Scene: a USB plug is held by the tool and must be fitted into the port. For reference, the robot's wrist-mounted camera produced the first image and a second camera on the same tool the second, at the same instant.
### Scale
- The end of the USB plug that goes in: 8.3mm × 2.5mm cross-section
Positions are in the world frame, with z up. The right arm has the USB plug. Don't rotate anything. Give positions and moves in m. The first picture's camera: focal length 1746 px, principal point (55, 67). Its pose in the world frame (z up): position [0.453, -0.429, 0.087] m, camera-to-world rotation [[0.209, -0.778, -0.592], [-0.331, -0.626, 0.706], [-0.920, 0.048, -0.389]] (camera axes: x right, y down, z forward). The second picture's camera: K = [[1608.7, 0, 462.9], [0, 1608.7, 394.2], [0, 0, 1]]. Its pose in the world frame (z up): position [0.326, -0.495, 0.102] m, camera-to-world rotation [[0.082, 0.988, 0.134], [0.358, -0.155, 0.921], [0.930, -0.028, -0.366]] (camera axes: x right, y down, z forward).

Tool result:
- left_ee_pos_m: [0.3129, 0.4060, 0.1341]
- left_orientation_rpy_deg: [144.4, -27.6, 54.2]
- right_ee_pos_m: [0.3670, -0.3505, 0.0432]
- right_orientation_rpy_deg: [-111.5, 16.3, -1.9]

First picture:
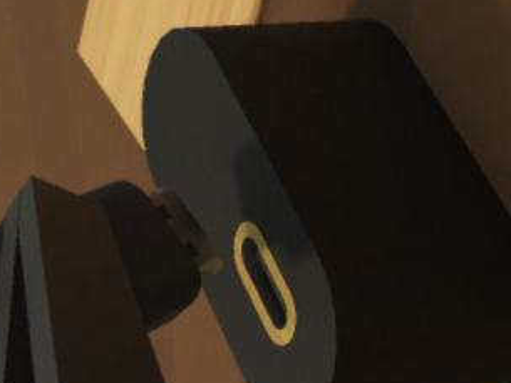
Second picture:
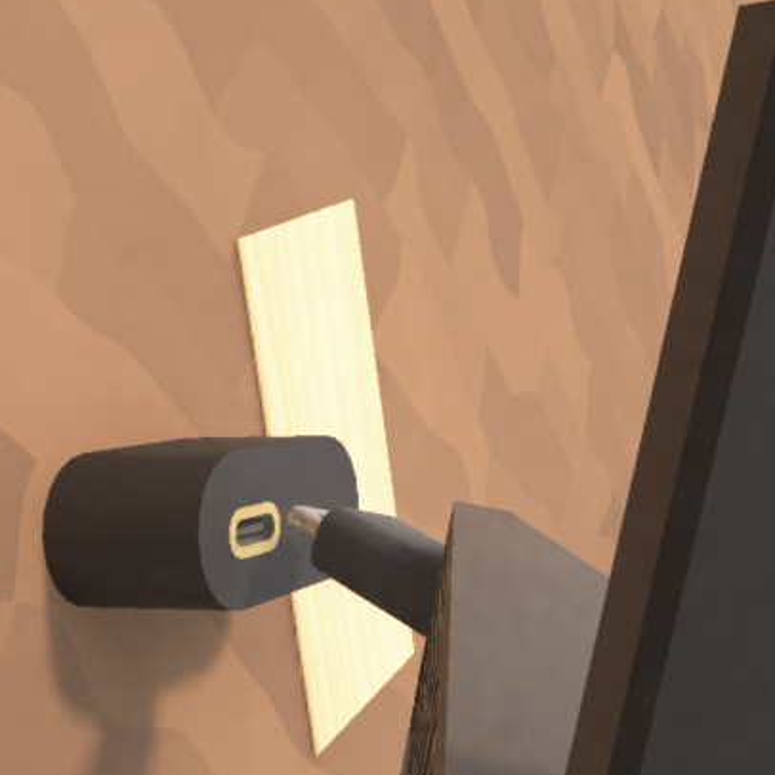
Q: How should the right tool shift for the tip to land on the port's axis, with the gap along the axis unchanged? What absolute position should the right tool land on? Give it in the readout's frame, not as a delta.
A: [0.3667, -0.3567, 0.0432]
